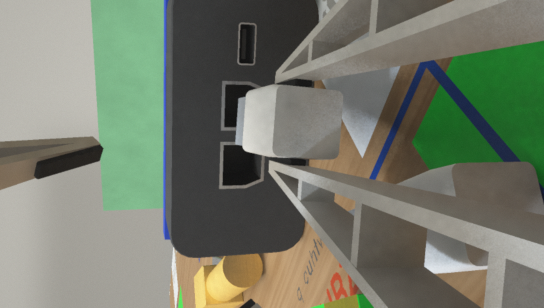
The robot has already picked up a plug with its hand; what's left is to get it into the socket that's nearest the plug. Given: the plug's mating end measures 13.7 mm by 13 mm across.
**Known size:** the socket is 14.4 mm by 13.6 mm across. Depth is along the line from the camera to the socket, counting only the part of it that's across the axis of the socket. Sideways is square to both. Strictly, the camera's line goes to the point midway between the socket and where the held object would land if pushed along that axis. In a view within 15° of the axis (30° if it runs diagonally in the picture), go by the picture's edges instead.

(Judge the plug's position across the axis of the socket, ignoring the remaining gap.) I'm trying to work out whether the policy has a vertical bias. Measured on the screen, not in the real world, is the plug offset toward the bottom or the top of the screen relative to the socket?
Bottom
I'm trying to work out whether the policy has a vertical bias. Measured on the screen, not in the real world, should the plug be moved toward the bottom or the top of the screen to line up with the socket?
Top
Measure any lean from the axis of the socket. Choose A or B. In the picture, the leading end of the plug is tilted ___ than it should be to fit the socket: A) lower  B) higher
A
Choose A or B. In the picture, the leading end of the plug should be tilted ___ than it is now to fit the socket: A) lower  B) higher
B
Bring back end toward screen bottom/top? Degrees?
Toward screen bottom, 8°
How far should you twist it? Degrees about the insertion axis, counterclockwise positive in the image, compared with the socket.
+4
